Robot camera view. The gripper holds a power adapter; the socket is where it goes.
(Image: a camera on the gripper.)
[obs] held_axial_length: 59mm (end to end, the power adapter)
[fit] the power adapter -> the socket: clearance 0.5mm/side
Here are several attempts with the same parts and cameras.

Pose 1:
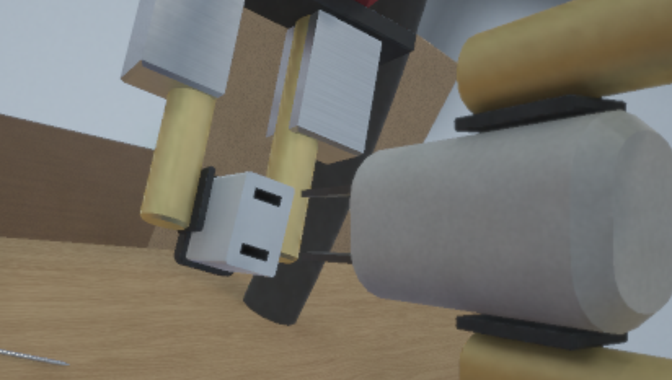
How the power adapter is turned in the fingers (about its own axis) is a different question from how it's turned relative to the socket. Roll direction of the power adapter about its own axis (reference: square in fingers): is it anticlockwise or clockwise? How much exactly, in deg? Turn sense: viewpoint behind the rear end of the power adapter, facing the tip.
0 deg
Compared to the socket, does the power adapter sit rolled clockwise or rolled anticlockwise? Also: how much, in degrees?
16 deg anticlockwise

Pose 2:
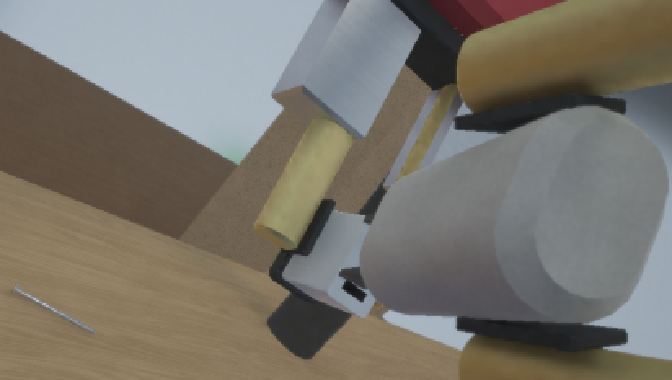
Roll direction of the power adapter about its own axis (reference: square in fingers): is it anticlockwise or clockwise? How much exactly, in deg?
28 deg clockwise
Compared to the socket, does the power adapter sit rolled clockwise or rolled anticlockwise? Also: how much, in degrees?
3 deg anticlockwise

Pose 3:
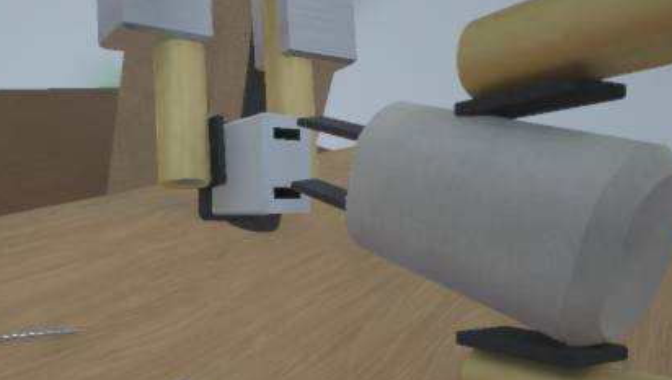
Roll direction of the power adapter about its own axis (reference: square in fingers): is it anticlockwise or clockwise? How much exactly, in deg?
8 deg anticlockwise
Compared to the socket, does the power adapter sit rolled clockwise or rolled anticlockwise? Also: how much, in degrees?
8 deg anticlockwise

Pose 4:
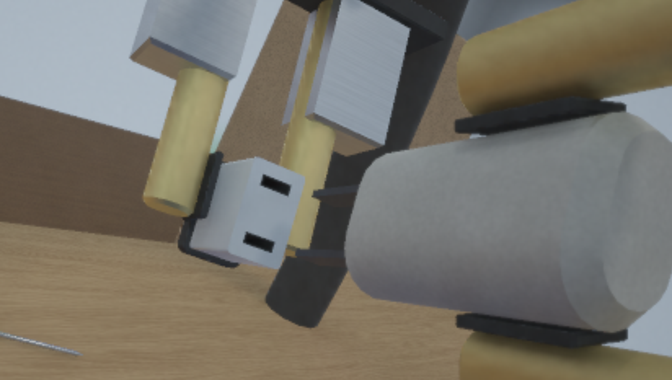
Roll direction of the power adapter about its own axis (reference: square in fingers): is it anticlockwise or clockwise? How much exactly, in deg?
20 deg clockwise
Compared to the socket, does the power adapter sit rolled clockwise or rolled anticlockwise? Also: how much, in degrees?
2 deg clockwise

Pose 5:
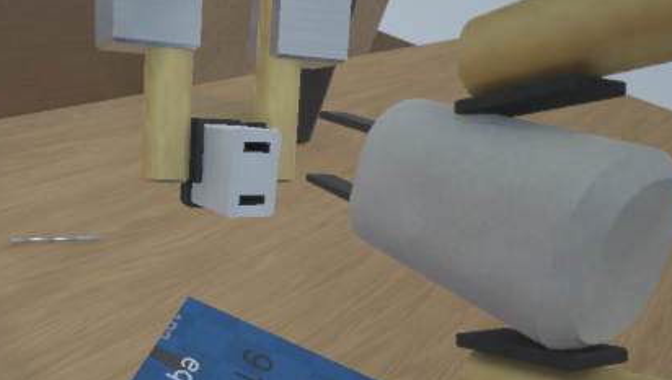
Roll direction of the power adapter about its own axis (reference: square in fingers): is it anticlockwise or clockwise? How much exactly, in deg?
1 deg clockwise
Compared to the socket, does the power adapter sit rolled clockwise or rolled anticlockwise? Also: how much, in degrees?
1 deg clockwise
